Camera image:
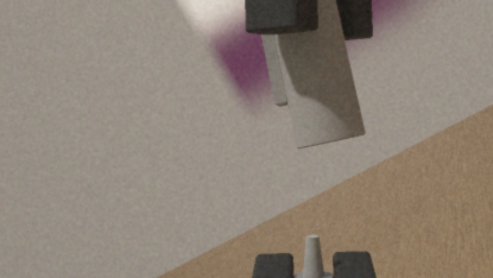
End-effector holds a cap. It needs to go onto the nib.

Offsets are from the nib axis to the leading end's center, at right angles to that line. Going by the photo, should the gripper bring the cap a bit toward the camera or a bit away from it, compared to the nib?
A bit away from the camera, 2 mm.
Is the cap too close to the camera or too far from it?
Too close
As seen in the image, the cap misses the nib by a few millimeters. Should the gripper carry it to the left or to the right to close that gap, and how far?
To the left, 4 mm
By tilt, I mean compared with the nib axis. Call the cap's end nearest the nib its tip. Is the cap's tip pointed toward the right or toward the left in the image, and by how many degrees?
Toward the right, 10°
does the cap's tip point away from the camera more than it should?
no
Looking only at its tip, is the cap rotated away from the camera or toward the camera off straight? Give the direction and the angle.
Toward the camera, 4°
